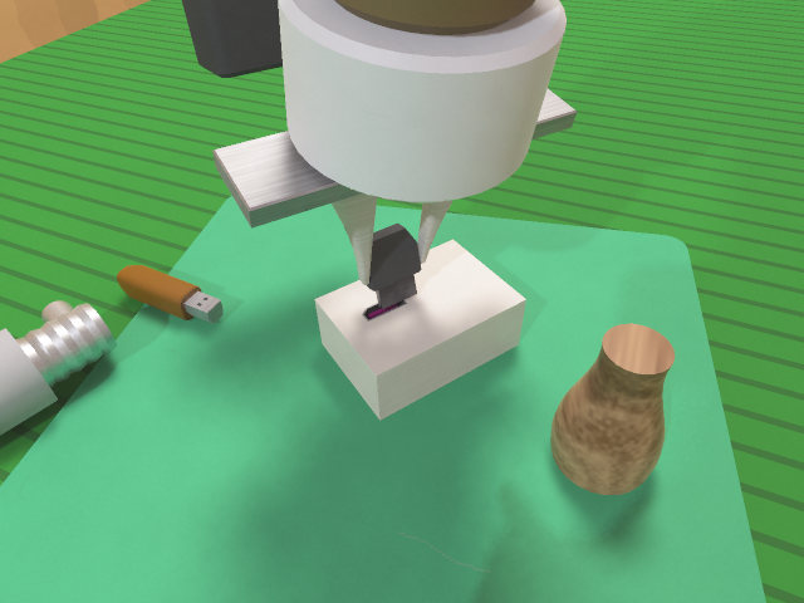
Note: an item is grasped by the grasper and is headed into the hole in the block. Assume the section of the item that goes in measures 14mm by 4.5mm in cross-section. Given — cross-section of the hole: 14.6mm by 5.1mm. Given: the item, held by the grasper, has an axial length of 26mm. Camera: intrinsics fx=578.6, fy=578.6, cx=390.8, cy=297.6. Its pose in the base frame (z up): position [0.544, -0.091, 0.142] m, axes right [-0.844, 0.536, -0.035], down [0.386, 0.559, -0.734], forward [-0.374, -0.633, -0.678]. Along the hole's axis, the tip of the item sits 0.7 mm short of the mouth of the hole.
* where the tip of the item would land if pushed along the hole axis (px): (397, 300)
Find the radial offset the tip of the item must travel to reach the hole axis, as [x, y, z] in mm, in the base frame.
[5.7, 0.0, 0.0]
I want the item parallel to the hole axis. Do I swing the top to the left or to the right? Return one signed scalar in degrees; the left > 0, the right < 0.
-7
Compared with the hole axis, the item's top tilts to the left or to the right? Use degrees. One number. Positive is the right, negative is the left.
-7
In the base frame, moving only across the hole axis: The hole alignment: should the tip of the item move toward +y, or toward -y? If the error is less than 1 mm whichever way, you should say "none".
none
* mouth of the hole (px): (383, 307)
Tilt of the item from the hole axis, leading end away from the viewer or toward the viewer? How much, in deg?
toward, 10°
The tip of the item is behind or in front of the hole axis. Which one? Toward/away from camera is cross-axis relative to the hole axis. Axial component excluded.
behind
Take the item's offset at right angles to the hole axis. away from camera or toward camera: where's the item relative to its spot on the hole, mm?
away from camera, 2.9 mm
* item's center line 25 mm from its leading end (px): (384, 235)
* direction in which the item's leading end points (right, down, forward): [0.17, 0.83, 0.54]
